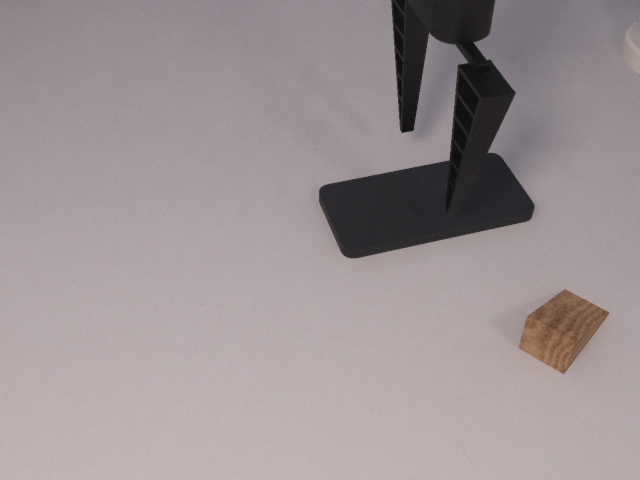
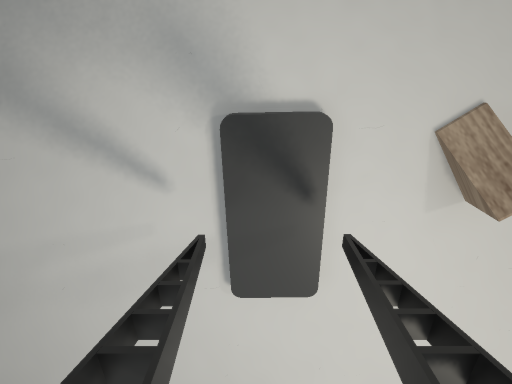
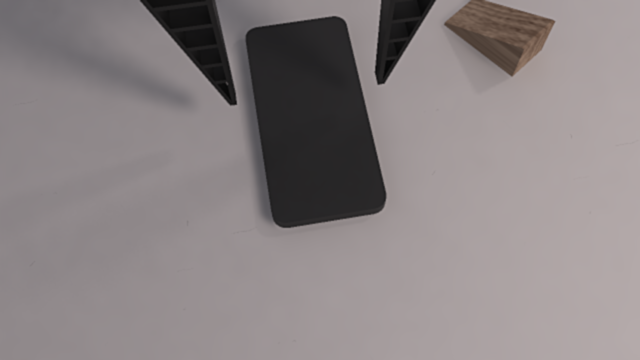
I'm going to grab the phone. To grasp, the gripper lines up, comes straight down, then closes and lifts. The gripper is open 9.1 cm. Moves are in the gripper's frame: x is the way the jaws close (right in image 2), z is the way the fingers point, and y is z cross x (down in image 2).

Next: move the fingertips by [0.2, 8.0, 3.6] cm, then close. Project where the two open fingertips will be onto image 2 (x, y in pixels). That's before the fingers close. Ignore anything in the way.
[221, 293] and [322, 293]

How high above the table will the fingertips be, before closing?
0.2 cm

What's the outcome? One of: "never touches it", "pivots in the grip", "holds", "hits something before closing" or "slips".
slips

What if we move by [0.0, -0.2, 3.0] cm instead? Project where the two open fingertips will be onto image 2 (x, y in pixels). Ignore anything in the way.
[212, 216] and [331, 215]

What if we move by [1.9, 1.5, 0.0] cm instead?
[234, 259] and [367, 258]

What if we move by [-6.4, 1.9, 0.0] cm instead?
[116, 264] and [247, 264]

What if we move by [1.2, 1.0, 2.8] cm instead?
[228, 231] and [346, 231]

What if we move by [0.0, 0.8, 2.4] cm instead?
[212, 232] and [332, 231]
